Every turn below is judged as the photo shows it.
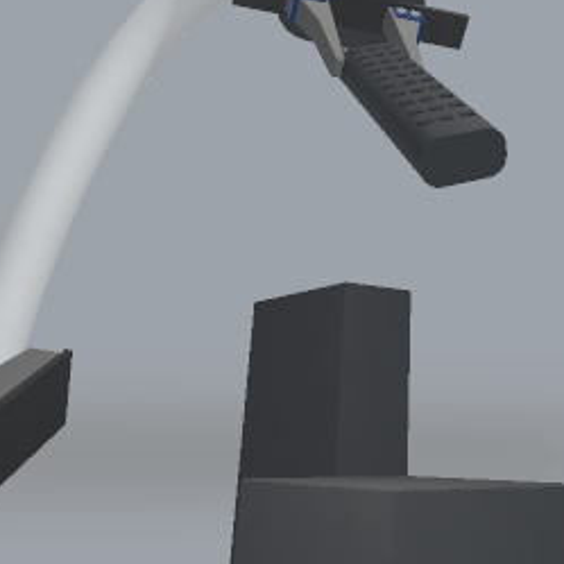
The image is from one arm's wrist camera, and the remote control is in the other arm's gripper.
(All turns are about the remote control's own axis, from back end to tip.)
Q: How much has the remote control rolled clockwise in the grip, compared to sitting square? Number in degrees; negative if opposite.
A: -19
